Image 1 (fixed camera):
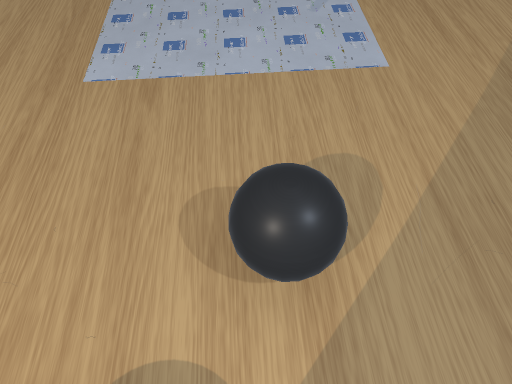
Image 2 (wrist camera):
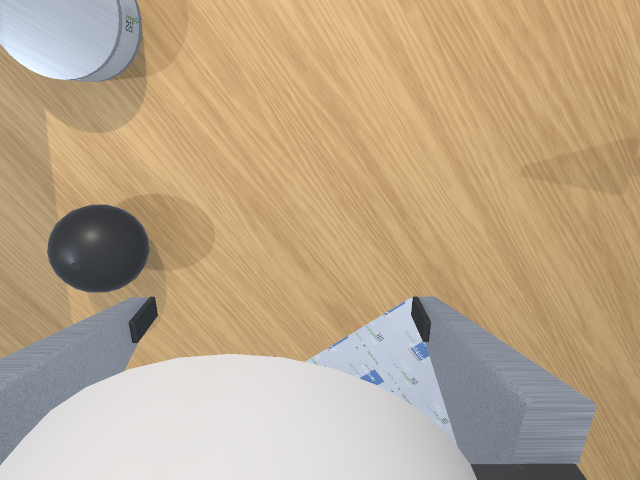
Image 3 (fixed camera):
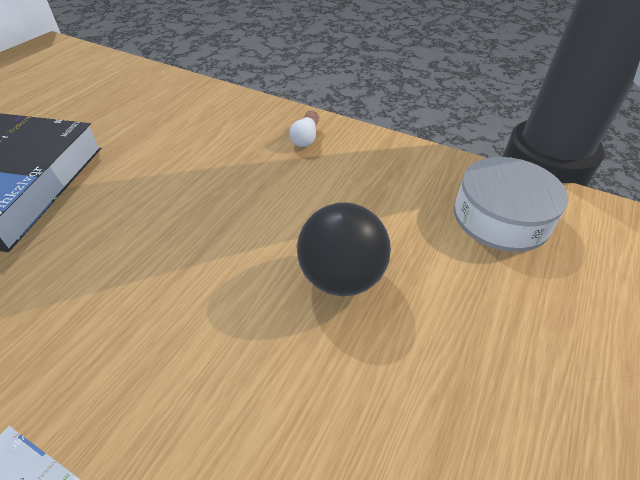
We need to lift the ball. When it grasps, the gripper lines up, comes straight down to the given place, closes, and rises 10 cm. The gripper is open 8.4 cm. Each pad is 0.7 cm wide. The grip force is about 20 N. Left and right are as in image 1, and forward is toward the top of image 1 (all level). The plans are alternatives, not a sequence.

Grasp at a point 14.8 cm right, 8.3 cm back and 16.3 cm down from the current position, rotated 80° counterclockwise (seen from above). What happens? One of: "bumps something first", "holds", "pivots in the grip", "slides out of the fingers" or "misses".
bumps something first

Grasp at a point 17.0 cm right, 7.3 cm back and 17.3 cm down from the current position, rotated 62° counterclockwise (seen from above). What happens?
It slips out as the fingers close.

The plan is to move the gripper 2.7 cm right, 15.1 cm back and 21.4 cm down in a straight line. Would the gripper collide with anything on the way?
Yes

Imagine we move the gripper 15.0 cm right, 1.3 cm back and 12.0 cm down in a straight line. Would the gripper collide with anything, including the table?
No.

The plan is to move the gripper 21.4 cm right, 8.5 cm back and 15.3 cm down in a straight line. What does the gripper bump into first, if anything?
The ball
